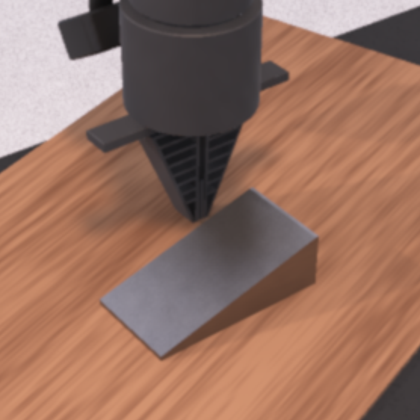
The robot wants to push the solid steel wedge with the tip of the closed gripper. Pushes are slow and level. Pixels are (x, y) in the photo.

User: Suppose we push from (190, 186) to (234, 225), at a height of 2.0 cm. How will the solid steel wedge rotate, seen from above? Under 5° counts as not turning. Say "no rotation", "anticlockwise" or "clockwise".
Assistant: clockwise
